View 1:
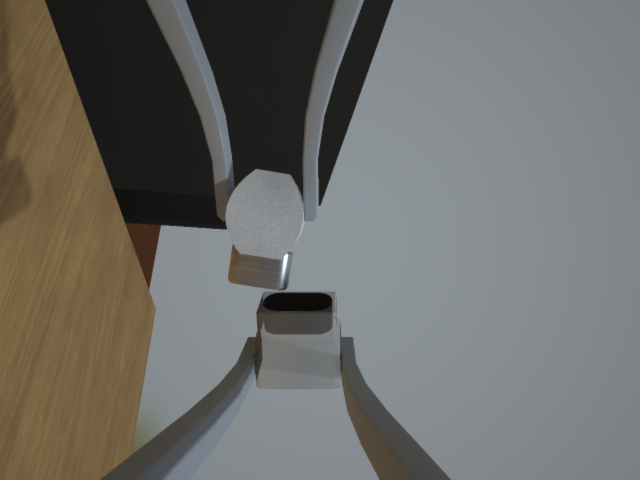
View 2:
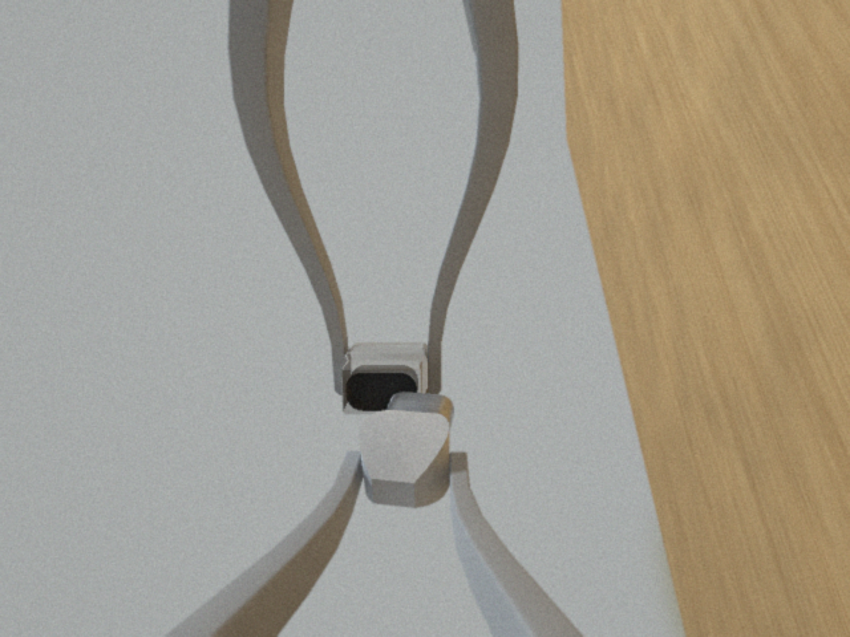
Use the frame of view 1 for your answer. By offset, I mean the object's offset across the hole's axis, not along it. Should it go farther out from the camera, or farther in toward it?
Farther in toward the camera, 4.2 mm.
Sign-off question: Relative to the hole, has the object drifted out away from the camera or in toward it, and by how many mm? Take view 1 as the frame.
Out away from the camera, 4.2 mm
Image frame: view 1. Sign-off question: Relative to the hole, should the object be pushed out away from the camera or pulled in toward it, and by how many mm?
In toward the camera, 4.2 mm
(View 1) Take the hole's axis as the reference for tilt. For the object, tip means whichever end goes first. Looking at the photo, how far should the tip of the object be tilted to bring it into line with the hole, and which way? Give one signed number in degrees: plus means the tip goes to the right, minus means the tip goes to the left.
11°
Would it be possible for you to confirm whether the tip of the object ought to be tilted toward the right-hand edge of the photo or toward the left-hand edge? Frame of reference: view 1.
It ought to be tilted toward the right-hand edge.
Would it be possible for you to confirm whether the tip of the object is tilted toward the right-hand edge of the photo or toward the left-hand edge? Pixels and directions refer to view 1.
It is tilted toward the left-hand edge.
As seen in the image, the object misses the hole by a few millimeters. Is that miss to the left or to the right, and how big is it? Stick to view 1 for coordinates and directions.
To the left, 11.5 mm
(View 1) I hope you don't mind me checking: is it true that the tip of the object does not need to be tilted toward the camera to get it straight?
Yes
